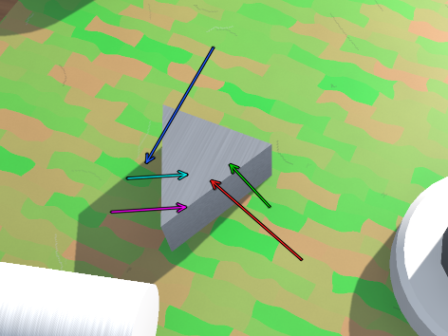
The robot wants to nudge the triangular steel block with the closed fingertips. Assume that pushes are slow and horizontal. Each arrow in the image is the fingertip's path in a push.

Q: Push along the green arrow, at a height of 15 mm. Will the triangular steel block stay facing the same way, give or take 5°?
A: No.
